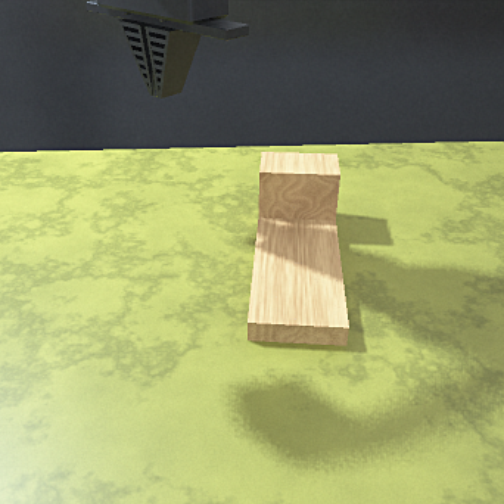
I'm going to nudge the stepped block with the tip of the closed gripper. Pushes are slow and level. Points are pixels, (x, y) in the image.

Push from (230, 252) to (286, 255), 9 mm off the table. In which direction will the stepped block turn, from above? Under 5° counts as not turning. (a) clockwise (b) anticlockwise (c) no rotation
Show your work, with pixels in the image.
In the image, it goes mostly right.
The center of mass is at (297, 228). Projected to the push's height, it's at (296, 237).
The push's line passes below the center of mass.
Pushing right, below the center of mass, turns it counterclockwise.
Answer: b
